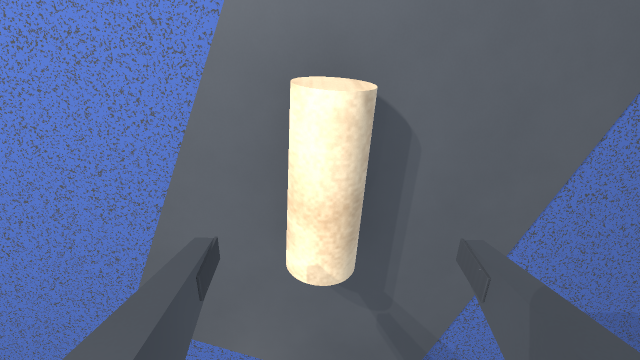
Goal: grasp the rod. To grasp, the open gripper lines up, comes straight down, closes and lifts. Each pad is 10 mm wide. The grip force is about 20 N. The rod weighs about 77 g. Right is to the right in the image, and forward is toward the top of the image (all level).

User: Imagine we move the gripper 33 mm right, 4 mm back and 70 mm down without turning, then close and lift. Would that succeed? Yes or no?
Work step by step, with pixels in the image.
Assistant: Open fingertips: (313, 177) and (468, 179)
Their height above the table: 11 mm
Way in: a finger hits the rod at (312, 208).
Answer: No

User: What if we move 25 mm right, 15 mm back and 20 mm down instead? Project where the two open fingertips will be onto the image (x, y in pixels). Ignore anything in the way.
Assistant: (293, 249) and (491, 250)

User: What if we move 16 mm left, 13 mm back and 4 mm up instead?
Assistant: (174, 284) and (412, 285)
